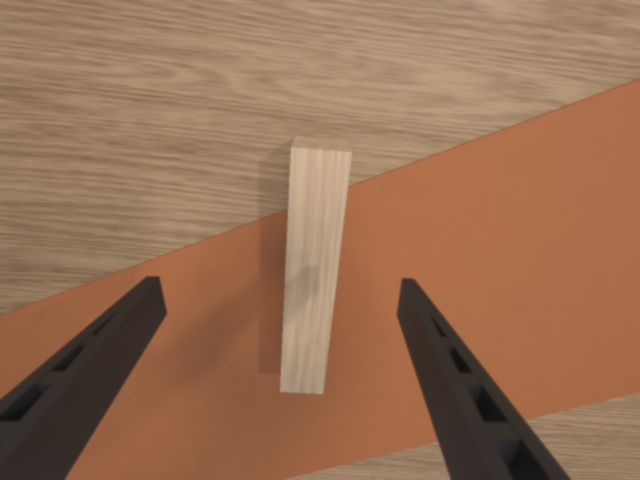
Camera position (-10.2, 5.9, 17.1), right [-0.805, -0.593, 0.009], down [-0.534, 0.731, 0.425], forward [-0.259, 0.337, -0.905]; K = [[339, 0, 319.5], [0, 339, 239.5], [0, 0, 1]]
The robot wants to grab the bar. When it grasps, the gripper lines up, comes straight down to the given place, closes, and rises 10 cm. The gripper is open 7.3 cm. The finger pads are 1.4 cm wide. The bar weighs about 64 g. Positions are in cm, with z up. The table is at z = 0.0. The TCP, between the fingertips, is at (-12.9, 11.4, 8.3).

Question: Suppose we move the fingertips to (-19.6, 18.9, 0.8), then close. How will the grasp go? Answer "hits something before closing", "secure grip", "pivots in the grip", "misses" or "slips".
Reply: secure grip

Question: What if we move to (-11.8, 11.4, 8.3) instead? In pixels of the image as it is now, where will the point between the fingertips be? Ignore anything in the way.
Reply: (249, 277)

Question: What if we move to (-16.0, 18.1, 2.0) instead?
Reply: (271, 338)
